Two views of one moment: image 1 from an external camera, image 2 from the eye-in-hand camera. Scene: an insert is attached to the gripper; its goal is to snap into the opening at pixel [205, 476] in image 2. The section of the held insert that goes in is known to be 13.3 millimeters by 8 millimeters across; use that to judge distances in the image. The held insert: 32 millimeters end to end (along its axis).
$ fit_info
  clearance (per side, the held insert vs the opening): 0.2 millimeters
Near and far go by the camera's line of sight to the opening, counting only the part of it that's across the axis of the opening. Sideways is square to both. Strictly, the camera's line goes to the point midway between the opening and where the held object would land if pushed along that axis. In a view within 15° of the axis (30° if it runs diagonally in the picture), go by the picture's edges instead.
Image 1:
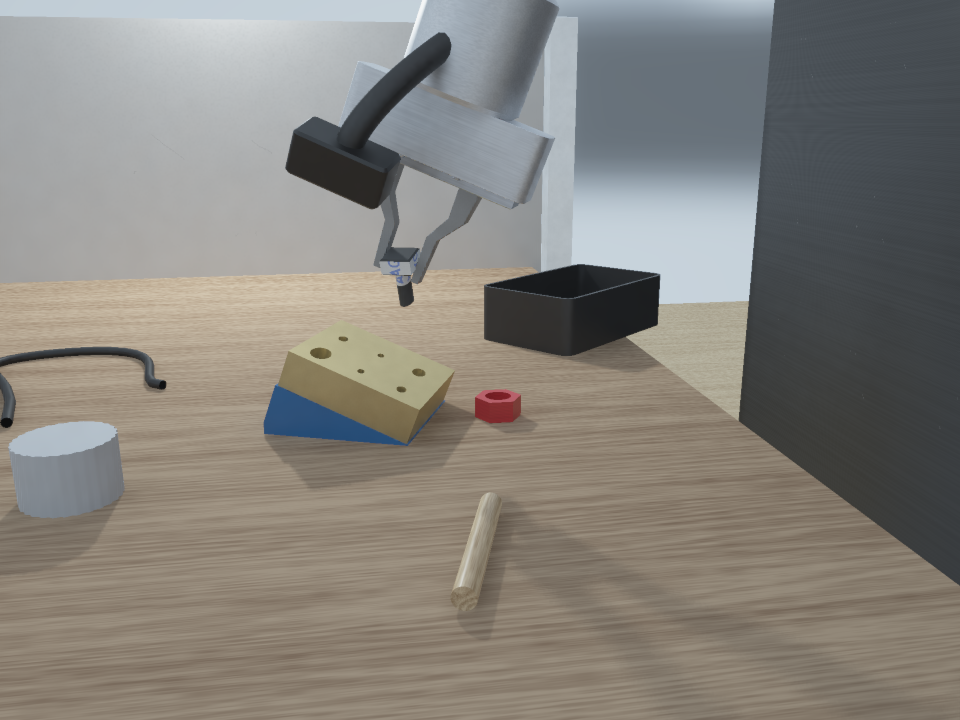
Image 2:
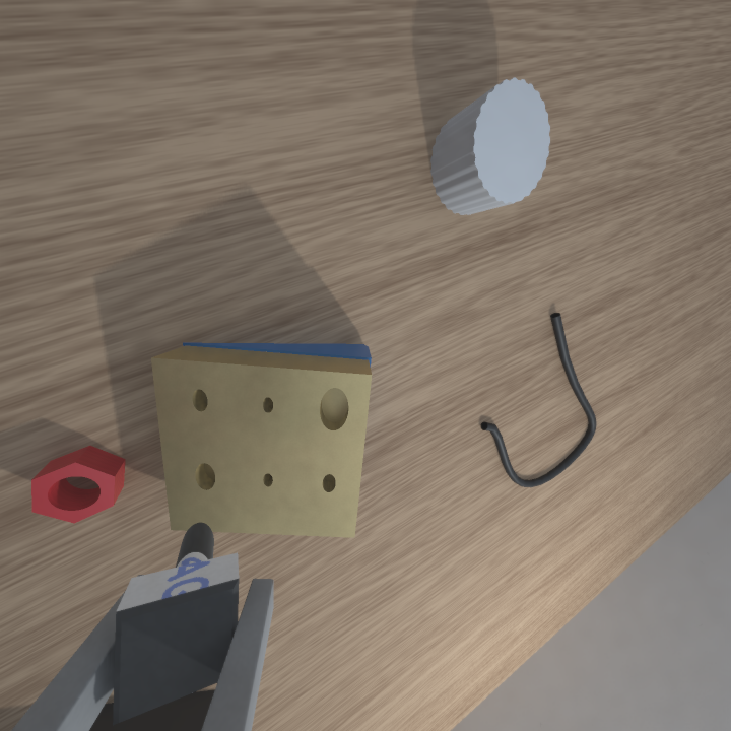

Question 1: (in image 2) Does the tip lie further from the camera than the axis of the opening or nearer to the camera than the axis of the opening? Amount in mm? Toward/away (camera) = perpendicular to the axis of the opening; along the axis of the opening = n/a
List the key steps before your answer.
Image 2: tip at (197, 546), opening at (205, 476)
Image 1: tip at (407, 301), opening at (418, 372)
Let g be the gap along the axis, d the offset away from image 2's camera, and s the offset to the right in image 2
s ≈ 11.1 mm
In image 2 it looks 15.1 mm out along the axis: 0.69 g + 0.72 d - 0.04 s = 15.1
In image 1 it looks 37.7 mm out along the axis: 0.93 g + 0.28 d + 0.24 s = 37.7
Solving: g = 43.8 mm, d = -20.4 mm
So: nearer, 20.4 mm
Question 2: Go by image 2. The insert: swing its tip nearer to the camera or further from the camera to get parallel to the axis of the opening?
nearer
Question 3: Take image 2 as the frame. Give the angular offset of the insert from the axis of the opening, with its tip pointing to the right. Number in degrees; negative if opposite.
-10
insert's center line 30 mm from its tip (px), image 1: (399, 256)
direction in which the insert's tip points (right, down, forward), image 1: [0.09, 0.85, 0.52]
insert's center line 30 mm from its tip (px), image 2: (181, 641)
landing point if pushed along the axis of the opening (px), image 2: (251, 455)
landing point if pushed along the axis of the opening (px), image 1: (384, 364)
